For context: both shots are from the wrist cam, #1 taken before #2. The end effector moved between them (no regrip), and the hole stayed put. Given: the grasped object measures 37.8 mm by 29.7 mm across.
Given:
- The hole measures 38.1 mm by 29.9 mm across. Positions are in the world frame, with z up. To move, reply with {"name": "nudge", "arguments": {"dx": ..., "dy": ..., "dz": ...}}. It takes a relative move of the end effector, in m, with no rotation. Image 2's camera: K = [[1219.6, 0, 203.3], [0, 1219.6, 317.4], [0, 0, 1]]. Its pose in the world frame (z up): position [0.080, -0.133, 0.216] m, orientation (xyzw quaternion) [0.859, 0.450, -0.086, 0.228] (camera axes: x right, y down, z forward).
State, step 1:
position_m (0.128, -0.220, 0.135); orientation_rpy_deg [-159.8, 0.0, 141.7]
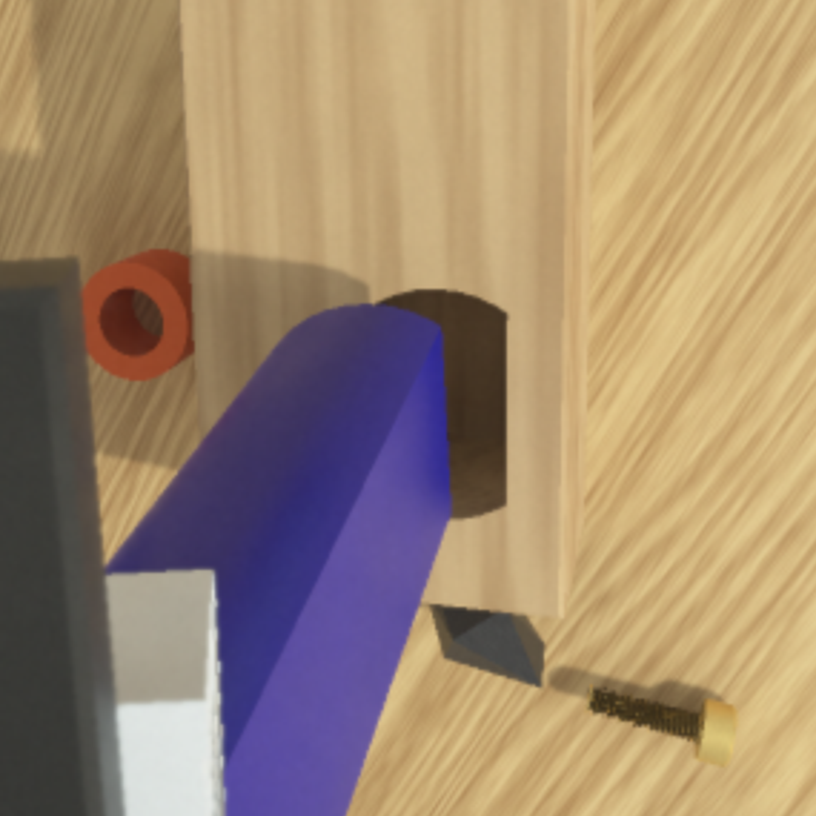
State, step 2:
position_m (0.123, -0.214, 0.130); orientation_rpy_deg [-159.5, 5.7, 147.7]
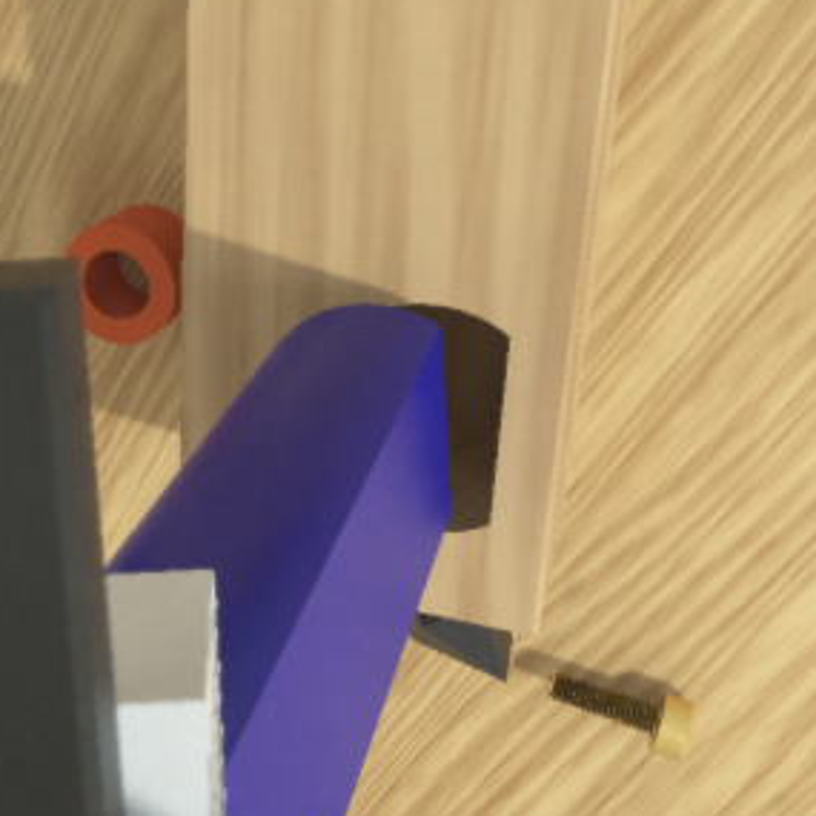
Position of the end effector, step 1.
(0.128, -0.220, 0.135)
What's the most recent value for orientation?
[-159.5, 5.7, 147.7]
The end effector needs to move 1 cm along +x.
{"name": "nudge", "arguments": {"dx": 0.010, "dy": 0.000, "dz": 0.000}}
